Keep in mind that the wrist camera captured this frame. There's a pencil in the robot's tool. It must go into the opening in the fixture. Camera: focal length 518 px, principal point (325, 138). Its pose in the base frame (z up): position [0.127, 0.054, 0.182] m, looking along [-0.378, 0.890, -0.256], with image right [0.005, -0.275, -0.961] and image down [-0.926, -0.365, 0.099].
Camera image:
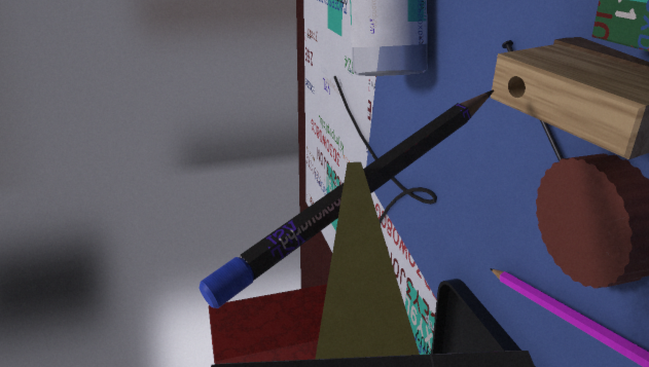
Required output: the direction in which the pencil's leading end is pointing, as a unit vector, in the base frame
[0.24, 0.41, -0.88]

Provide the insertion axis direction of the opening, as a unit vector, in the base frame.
[0.01, 0.23, -0.97]

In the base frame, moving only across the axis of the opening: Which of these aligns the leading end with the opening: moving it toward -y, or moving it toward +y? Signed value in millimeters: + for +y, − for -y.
4

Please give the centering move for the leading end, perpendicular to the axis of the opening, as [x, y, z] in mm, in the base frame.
[-2.3, 3.8, 0.8]

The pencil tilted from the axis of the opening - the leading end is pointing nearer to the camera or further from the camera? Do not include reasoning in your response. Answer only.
further

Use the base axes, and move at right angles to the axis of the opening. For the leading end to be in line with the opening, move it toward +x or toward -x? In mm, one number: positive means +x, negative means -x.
-2

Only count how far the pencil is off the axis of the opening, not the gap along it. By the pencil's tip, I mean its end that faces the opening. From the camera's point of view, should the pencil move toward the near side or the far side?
Toward the far side.

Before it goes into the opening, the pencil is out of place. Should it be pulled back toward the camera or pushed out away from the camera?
Pushed out

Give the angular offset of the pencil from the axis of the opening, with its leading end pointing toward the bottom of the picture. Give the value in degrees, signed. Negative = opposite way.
-17

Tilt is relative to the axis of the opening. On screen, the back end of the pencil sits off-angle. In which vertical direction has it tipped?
Down
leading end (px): (493, 90)
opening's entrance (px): (516, 87)
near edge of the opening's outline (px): (525, 85)
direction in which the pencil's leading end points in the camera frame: [0.73, -0.46, 0.50]
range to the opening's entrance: 22.8 cm
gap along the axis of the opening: 17 mm
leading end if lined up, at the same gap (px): (485, 93)
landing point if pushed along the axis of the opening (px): (524, 84)
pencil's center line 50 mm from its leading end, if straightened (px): (387, 112)
